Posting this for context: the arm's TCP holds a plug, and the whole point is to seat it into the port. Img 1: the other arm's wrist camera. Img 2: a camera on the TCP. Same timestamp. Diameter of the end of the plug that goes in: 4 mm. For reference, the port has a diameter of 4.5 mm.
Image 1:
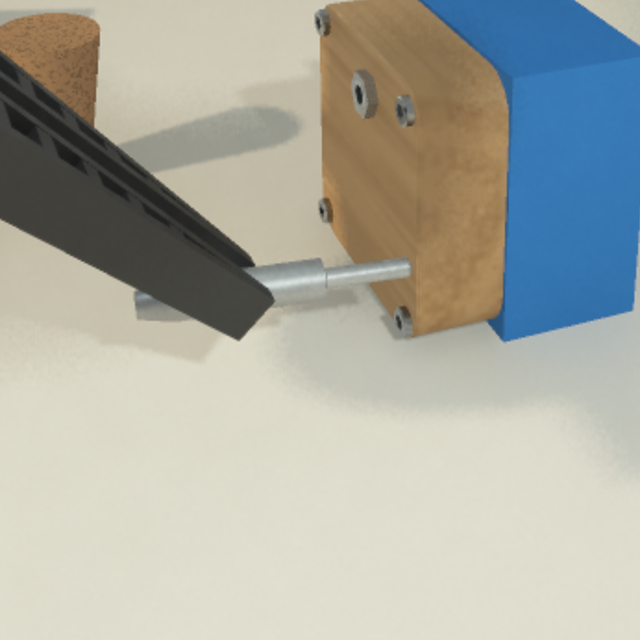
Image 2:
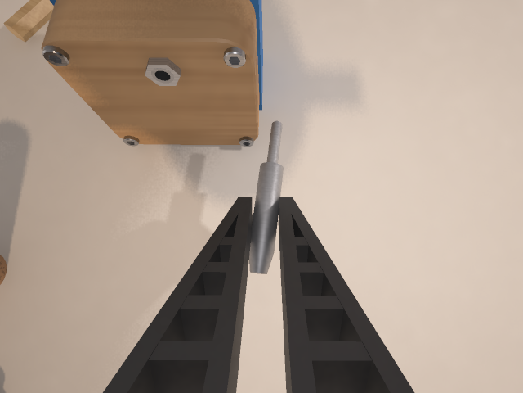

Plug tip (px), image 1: [409, 266]
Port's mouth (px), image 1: [359, 94]
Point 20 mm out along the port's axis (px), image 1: [270, 109]
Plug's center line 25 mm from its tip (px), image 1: [287, 283]
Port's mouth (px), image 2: [162, 75]
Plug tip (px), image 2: [277, 123]
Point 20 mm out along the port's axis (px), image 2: [154, 134]
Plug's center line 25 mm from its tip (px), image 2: [269, 185]
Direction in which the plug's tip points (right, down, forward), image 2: [0.12, -0.94, 0.32]
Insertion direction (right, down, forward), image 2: [0.00, -0.95, 0.32]
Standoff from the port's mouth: 2 mm
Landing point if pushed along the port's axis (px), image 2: [277, 117]
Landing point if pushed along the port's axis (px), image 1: [421, 264]

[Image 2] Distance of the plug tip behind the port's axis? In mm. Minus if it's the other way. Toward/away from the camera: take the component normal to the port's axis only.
16

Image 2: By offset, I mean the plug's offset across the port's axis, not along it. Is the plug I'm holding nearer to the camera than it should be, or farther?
It's farther than it should be.

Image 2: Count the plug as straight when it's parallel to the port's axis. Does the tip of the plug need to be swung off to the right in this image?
No.
